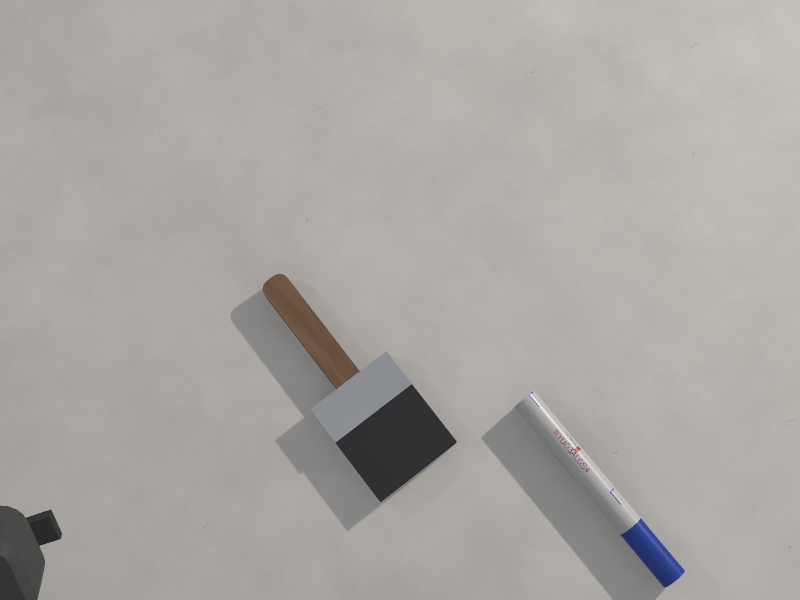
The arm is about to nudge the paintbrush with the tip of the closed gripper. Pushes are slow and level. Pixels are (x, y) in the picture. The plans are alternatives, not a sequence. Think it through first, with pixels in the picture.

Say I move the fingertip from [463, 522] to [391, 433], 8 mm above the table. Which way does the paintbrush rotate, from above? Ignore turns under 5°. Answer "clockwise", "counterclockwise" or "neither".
Center of mass: [359, 394]
The line of the push goes through the center of mass.
That leaves almost no lever to turn it.
Answer: neither

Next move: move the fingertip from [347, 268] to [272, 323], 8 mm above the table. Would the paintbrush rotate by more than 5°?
Center of mass: [359, 394]
Looking along the push, its line passes 69 mm right of the center of mass.
Pushing on the right turns it counterclockwise.
Answer: Yes.
